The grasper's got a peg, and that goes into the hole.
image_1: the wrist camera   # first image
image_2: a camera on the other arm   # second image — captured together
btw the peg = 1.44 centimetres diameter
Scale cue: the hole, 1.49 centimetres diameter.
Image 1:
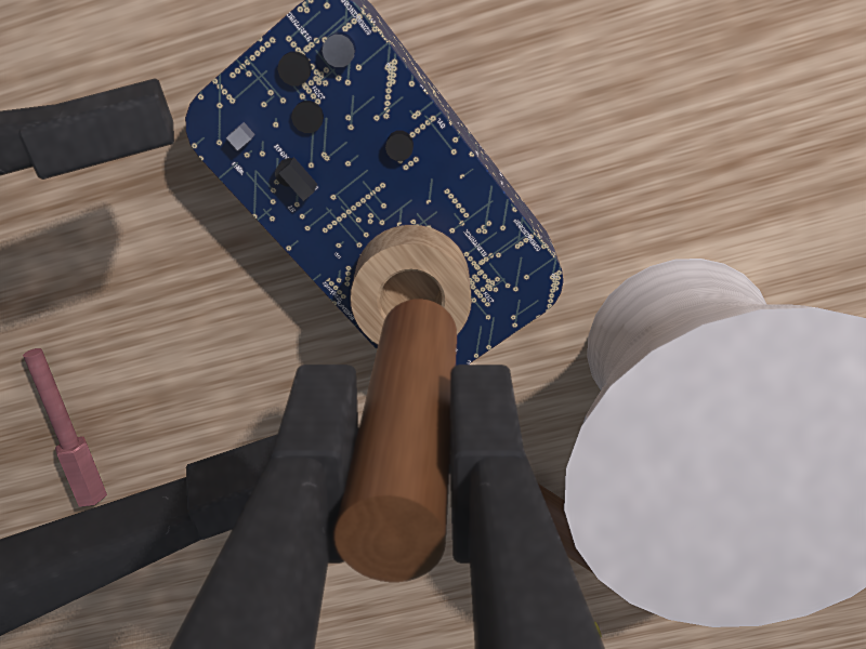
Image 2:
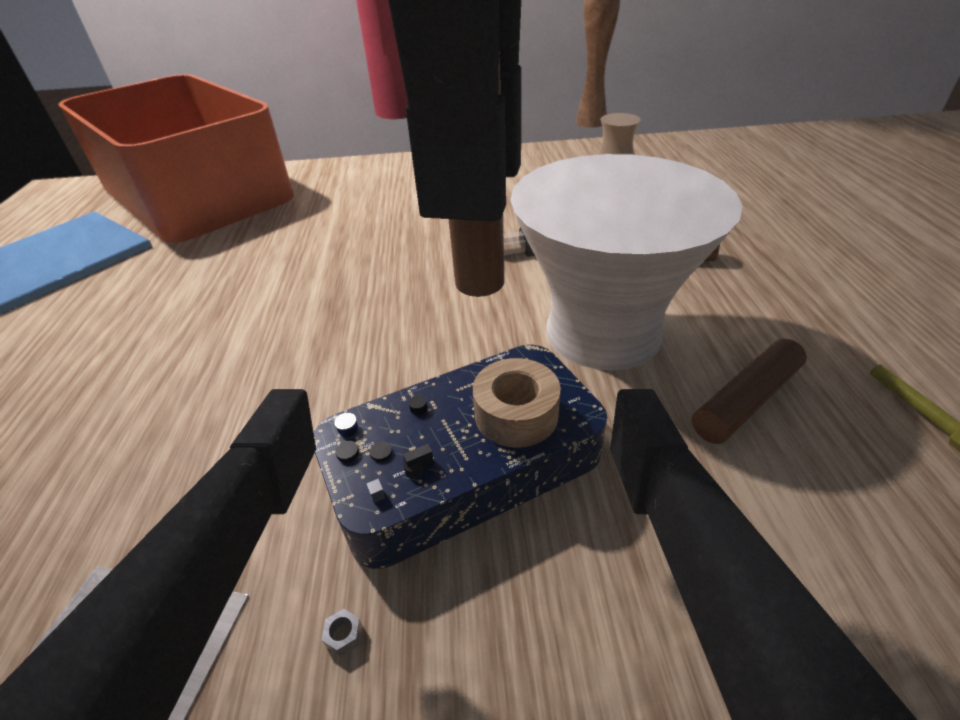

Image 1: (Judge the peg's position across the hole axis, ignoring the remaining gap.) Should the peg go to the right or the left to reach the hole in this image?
The left
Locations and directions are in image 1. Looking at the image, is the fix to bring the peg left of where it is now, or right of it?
The fix is to bring it left.
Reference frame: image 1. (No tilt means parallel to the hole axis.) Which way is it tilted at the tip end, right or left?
right
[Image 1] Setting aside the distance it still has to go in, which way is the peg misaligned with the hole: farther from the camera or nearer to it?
Nearer
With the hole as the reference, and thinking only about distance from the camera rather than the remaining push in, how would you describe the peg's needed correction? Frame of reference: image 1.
Further from the camera
